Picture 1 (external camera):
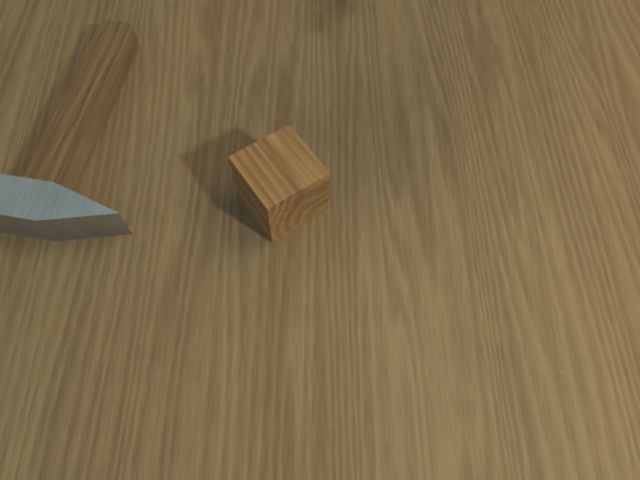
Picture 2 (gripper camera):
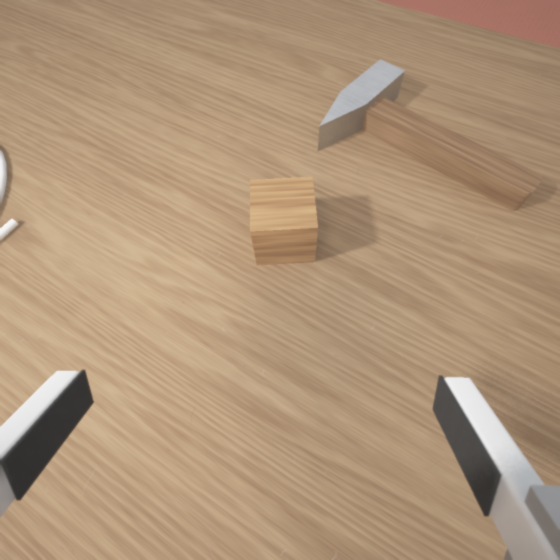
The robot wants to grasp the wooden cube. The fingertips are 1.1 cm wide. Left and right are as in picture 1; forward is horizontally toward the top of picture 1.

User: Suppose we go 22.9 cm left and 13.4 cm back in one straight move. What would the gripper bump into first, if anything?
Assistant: Nothing
